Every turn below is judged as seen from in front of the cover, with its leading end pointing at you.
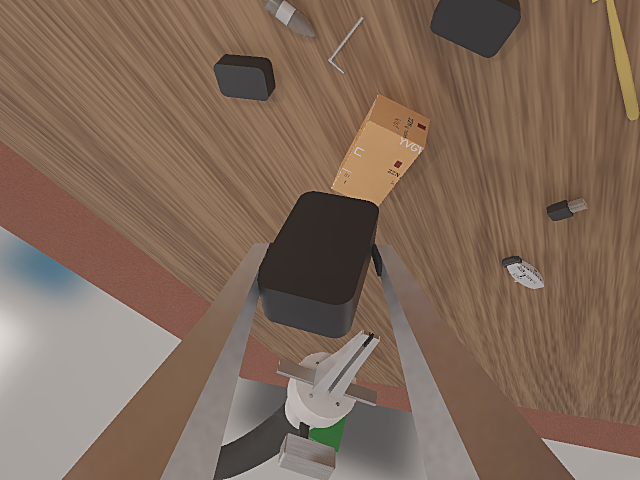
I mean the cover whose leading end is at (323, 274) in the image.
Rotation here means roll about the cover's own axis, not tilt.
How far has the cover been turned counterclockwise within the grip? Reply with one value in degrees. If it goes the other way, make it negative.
+17
